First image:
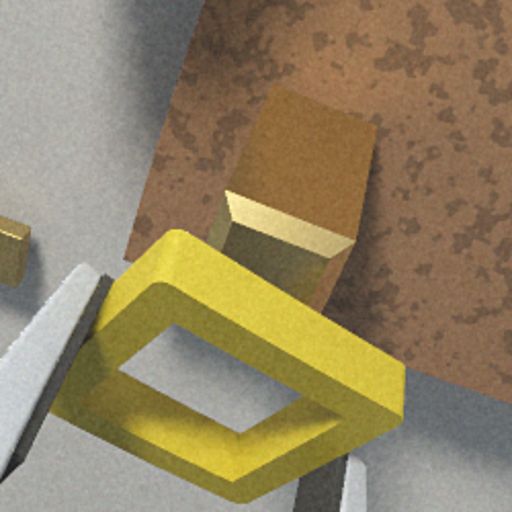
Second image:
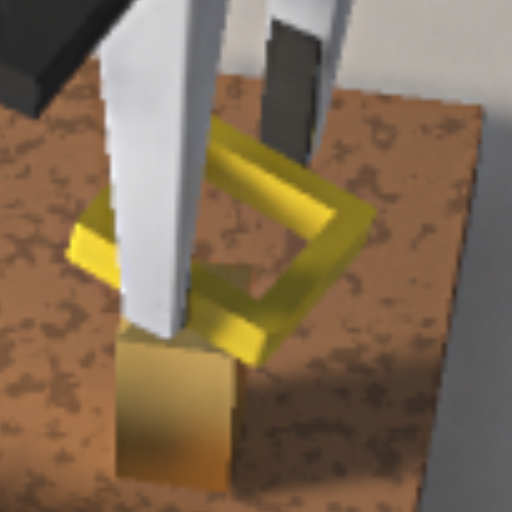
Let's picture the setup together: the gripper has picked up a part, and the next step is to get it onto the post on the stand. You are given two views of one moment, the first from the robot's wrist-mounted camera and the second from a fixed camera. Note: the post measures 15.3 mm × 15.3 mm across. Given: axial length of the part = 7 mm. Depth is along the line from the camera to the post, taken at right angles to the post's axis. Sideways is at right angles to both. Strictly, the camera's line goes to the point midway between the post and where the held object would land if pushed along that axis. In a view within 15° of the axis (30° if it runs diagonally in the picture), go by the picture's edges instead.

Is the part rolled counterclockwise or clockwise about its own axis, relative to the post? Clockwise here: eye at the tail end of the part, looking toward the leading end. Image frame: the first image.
clockwise

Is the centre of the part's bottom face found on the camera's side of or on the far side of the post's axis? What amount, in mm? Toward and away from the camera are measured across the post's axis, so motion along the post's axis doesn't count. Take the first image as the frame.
3.9 mm to the far side

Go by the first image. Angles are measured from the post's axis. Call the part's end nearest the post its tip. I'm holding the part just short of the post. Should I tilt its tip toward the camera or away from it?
Away from the camera.

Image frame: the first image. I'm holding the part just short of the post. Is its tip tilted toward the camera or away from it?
Toward the camera.
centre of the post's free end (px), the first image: (265, 278)
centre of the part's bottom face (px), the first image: (217, 360)
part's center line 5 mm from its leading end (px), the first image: (208, 400)
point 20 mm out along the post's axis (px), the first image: (227, 400)
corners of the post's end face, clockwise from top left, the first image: (232, 220), (330, 258), (296, 331), (204, 296)
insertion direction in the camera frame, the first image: [0.05, -0.51, 0.86]
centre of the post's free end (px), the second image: (185, 293)
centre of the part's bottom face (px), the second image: (216, 252)
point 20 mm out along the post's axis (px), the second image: (188, 188)
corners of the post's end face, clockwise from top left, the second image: (149, 254), (236, 265), (222, 332), (134, 320)
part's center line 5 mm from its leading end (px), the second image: (225, 224)
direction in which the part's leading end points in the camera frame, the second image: [-0.19, 0.59, 0.78]
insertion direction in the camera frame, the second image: [0.03, 0.56, 0.83]
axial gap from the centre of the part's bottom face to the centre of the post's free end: 11.1 mm
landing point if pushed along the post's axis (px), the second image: (213, 308)
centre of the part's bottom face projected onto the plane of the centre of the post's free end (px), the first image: (238, 297)

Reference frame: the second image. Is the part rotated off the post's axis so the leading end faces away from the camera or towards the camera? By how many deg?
4 degrees towards

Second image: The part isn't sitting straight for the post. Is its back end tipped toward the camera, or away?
Away
